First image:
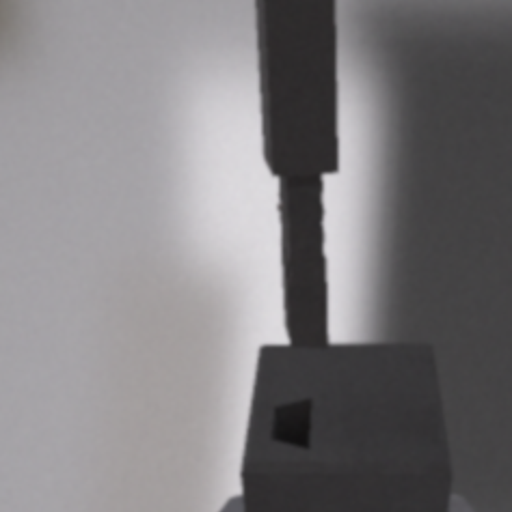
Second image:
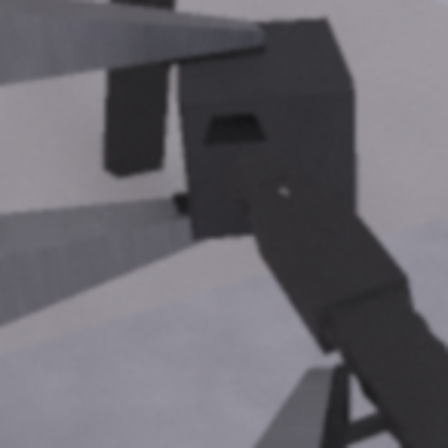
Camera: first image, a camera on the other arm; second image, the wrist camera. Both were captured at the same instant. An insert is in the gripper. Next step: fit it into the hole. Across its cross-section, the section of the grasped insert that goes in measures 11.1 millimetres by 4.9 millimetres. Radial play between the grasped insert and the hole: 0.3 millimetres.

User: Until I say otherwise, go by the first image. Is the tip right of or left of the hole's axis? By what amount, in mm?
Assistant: 2 mm right

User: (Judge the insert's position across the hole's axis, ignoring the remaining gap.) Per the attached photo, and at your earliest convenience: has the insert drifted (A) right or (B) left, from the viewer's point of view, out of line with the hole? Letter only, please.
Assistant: A

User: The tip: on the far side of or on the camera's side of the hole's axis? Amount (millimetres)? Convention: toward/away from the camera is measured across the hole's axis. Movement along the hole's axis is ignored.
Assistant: 3 mm to the far side

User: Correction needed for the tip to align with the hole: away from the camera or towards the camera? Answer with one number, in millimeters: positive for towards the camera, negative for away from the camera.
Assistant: 3

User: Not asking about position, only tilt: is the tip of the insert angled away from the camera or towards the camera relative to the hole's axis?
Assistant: Towards

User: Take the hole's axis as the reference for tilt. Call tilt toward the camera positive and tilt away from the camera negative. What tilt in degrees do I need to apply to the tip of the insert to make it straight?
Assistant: -12°

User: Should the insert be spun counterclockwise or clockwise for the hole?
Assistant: Clockwise
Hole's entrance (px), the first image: (291,422)
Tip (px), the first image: (305,336)
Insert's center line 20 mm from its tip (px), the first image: (299,183)
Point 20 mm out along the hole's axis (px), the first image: (284,298)
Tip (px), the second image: (258,166)
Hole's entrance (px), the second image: (234,129)
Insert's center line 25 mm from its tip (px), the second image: (301,226)
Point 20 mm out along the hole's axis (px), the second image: (239,173)
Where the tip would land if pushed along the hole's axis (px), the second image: (253,139)
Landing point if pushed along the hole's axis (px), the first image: (308,408)
